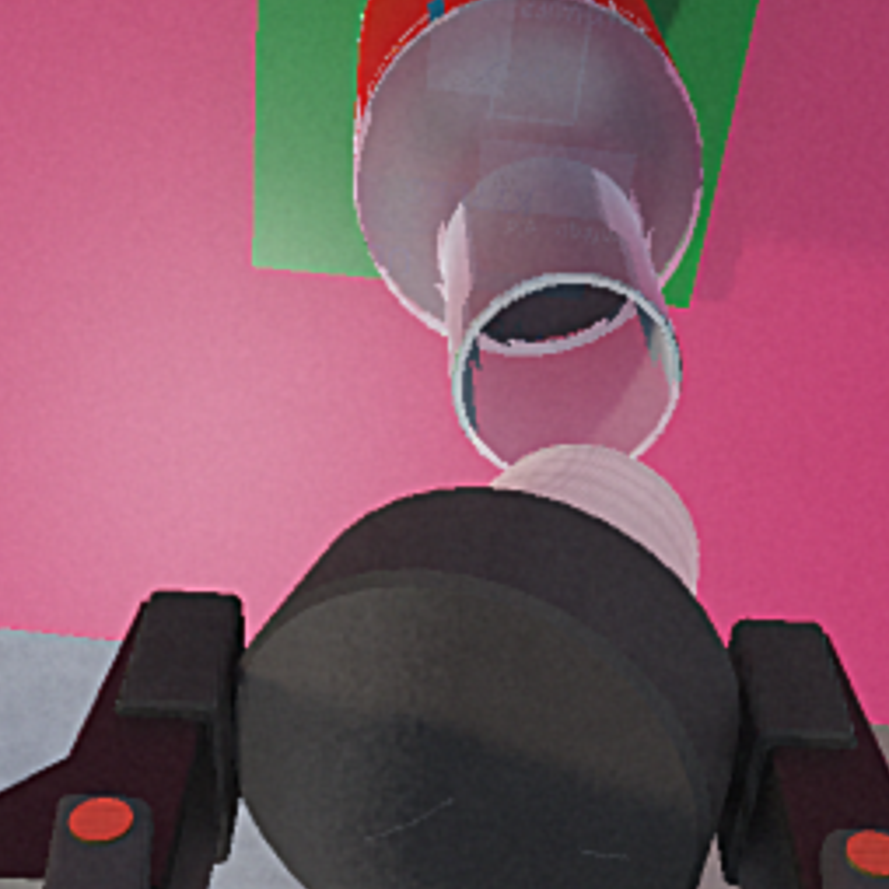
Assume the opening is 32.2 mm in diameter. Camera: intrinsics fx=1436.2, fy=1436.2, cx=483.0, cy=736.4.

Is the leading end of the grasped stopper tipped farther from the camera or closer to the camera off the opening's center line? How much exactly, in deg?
9° farther
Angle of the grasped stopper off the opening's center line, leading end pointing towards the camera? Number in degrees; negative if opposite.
-9
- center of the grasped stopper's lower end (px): (587, 548)
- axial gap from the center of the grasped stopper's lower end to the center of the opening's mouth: 65 mm
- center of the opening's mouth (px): (567, 384)
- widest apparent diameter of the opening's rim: 214 px
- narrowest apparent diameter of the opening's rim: 191 px
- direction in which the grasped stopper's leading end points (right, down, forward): [0.30, -0.57, 0.76]
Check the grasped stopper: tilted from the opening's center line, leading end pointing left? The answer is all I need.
no
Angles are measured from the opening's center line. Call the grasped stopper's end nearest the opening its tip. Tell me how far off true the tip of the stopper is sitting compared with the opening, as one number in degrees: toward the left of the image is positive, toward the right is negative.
-19°
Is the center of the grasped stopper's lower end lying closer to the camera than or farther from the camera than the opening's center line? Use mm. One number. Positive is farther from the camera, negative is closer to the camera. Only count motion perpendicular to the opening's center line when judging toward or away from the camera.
-15
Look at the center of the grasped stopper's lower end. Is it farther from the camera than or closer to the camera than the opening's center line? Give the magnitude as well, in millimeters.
15 mm closer
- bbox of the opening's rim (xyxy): [461, 283, 673, 476]
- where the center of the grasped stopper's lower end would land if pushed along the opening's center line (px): (540, 294)
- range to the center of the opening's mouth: 22.4 cm
